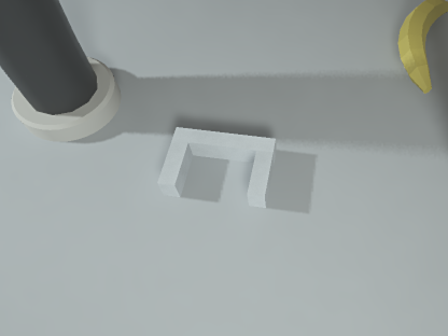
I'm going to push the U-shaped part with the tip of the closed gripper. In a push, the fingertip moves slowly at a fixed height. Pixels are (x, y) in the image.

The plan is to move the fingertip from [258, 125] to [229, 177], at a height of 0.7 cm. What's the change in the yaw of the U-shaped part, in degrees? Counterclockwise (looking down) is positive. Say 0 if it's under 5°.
-32
